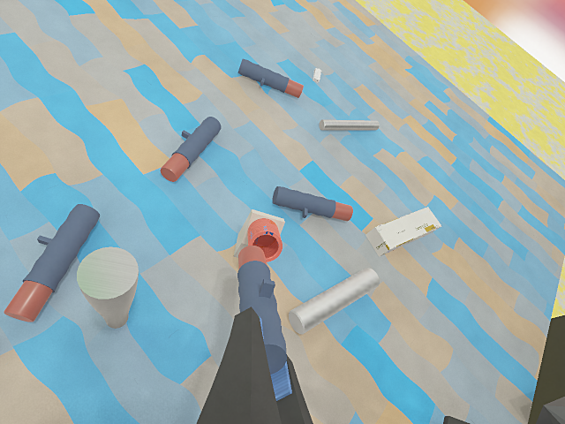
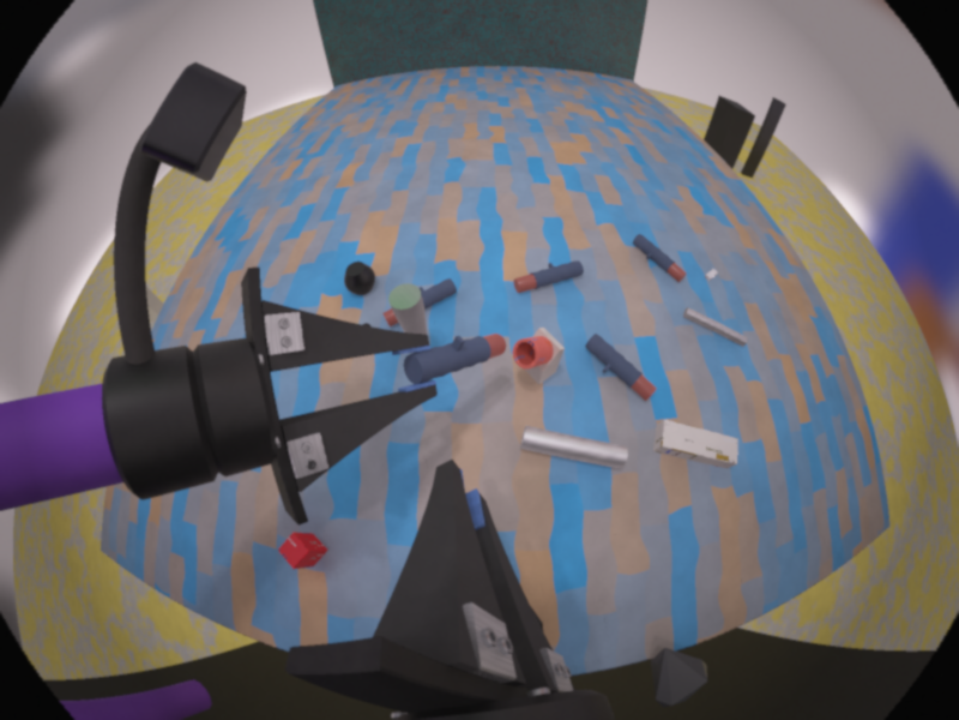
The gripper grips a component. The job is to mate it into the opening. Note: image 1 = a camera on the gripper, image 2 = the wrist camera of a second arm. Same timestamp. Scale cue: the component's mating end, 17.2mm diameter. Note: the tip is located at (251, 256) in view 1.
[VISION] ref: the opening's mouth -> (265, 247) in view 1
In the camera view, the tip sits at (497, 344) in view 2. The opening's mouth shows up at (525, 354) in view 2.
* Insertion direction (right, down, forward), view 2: [0.66, -0.15, 0.74]

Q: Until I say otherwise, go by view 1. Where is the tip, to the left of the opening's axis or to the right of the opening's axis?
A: Left

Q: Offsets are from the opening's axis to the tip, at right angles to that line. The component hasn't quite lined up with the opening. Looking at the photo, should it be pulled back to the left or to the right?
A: It should be pulled back to the right.
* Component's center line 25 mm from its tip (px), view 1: (254, 279)
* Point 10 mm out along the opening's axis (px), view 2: (518, 355)
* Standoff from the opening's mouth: 25.8 mm

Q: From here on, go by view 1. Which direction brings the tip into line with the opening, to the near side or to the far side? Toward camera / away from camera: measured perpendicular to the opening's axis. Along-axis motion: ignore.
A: Far side

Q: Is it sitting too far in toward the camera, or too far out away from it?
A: Too far in toward the camera
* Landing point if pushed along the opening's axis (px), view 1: (250, 239)
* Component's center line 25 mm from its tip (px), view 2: (476, 350)

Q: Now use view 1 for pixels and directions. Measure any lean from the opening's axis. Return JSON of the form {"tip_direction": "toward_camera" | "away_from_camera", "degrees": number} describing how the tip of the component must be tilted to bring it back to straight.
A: {"tip_direction": "away_from_camera", "degrees": 3.5}
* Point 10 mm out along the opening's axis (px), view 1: (266, 253)
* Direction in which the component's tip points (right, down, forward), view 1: [-0.16, -0.40, 0.90]
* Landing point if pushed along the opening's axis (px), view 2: (516, 341)
